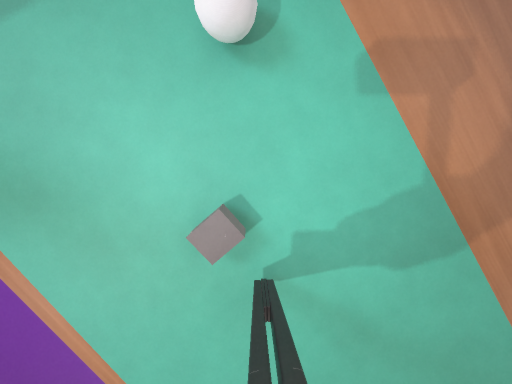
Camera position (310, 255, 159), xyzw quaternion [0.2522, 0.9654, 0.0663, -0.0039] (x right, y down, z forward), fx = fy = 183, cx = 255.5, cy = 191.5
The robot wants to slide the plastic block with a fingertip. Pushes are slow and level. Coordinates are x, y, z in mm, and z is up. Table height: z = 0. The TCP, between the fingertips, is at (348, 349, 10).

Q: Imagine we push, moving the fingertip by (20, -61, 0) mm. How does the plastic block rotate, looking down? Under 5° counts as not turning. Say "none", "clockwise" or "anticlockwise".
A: clockwise
